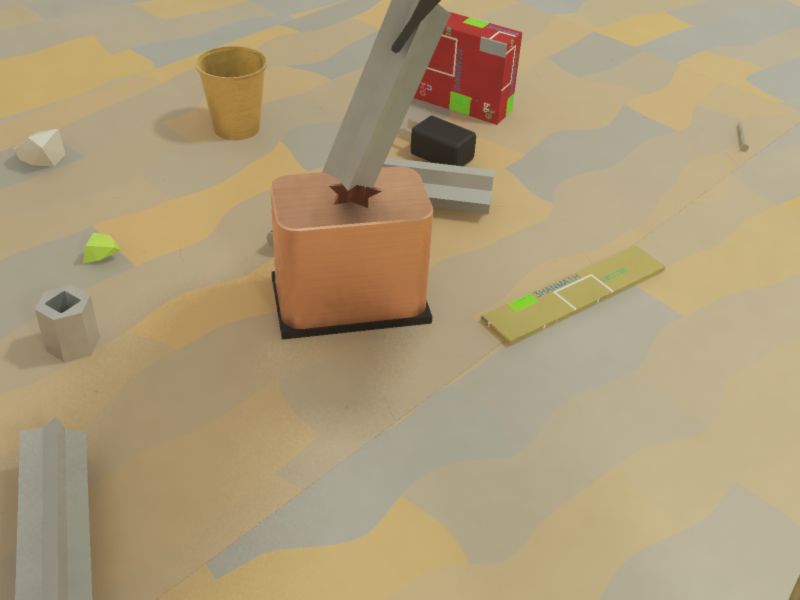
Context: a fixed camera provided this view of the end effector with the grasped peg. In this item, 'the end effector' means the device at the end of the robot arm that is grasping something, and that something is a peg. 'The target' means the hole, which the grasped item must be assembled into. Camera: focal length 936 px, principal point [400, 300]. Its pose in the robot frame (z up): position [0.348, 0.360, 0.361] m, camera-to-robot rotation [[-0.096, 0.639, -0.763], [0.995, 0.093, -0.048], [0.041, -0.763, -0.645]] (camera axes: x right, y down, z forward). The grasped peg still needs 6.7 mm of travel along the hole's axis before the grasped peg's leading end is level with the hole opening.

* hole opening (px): [354, 192]
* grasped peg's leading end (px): [347, 175]
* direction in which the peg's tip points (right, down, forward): [-0.37, 0.72, 0.58]
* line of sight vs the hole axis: 56 deg
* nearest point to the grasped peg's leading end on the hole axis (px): [354, 181]
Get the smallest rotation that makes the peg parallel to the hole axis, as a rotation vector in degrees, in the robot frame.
[19, 3, 0]
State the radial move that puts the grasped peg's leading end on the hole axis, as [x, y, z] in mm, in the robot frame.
[5.2, 4.3, 0.0]
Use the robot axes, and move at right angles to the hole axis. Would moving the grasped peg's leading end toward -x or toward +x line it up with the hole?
+x
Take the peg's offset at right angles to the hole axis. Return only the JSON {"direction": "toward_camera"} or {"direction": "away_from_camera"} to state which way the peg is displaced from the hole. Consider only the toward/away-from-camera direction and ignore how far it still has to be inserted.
{"direction": "away_from_camera"}
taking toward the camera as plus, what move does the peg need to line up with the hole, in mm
+5.7 mm
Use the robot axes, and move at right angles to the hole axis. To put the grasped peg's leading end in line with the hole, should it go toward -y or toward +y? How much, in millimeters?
+y, 4.3 mm
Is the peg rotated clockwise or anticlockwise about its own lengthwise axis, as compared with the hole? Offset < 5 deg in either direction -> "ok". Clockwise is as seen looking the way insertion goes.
clockwise
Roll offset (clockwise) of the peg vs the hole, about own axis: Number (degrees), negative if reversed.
+27
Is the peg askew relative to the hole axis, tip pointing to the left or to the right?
left
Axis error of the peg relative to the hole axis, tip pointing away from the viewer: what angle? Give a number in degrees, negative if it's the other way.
-1
